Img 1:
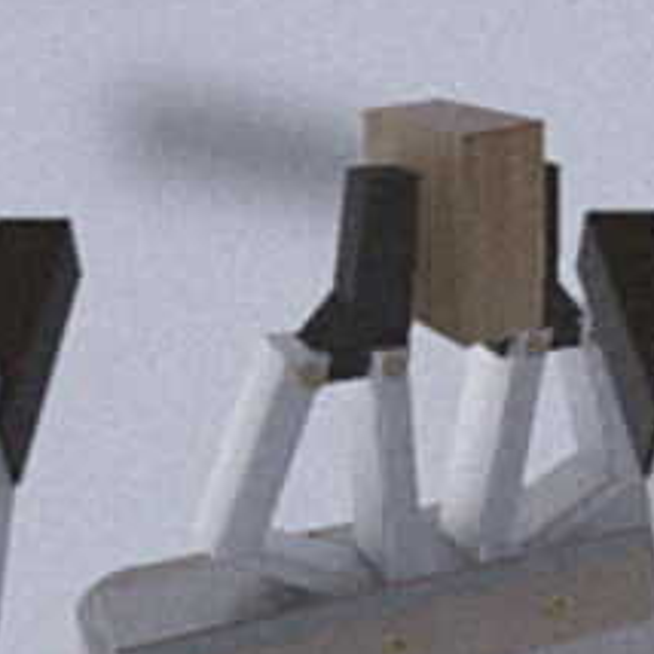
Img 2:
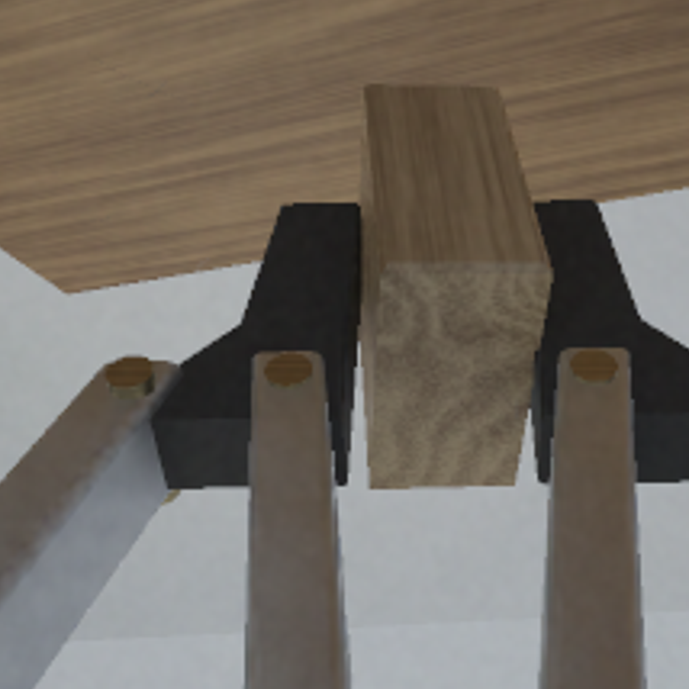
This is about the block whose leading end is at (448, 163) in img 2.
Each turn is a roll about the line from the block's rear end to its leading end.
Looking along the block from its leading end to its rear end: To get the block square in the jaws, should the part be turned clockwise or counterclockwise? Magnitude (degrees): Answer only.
clockwise, 5 degrees
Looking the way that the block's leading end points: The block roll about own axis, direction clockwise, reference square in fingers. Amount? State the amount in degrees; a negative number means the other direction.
5
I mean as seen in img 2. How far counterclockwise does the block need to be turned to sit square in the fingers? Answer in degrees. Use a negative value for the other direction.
-5
